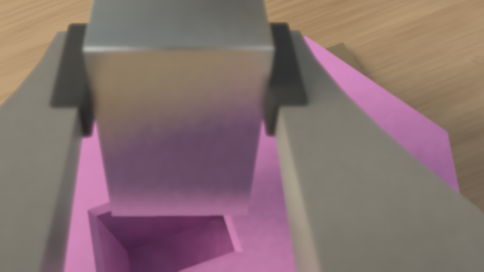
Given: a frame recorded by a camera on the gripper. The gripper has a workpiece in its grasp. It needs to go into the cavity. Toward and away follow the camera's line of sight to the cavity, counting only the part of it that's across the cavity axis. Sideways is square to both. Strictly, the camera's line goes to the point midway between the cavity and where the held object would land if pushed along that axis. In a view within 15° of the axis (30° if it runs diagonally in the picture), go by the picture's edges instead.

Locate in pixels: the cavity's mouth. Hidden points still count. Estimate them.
(160, 230)
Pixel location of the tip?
(179, 179)
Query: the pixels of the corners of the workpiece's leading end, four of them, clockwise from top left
(118, 146), (239, 145), (247, 215), (112, 216)
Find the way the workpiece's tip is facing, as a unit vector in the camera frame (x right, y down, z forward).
[0.00, 0.73, 0.69]
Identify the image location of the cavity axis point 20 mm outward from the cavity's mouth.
(131, 188)
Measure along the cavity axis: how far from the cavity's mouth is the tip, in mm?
12.4 mm
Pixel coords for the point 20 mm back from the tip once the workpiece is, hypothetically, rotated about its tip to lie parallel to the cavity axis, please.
(152, 126)
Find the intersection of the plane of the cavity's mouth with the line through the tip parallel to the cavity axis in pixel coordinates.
(193, 205)
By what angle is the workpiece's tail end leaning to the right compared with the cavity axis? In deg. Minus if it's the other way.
15
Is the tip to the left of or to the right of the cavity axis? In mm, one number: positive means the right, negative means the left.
8.7
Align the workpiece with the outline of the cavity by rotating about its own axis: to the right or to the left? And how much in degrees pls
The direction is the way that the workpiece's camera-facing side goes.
14° right
